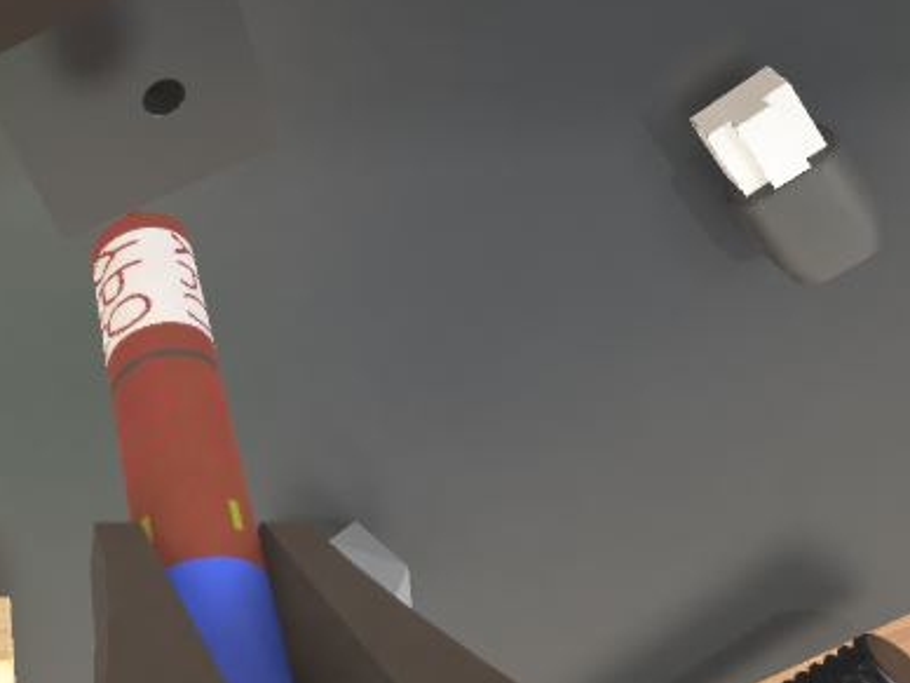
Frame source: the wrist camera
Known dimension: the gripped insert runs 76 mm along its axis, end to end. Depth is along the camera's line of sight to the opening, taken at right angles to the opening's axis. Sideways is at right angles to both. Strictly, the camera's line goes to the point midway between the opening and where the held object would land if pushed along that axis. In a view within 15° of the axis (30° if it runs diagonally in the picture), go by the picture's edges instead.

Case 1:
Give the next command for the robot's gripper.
Swing the gripped insert's back end 2° further from the camera, pivoting on its tip. Move the gripped insert 6.9 mm to the right and 4.2 mm nearer to the camera. Then push it straight in.
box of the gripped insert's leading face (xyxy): [116, 210, 153, 239]
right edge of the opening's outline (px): [184, 90]
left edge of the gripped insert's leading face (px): [117, 231]
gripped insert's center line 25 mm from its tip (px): [164, 380]
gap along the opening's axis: 15.0 mm
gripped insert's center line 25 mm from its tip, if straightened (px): [174, 384]
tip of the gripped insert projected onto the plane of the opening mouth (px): [115, 145]
